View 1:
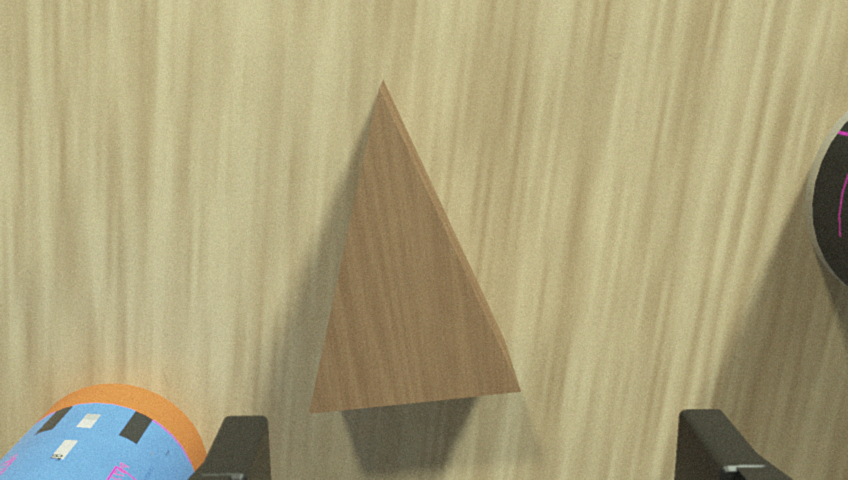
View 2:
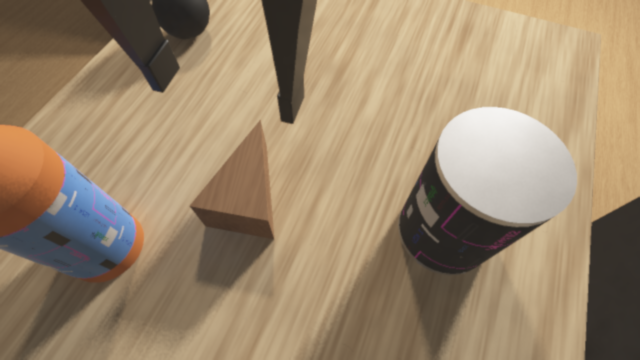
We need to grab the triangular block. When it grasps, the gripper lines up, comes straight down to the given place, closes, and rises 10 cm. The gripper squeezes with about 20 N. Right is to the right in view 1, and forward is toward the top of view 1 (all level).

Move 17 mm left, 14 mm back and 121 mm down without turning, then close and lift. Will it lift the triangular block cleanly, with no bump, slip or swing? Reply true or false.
false
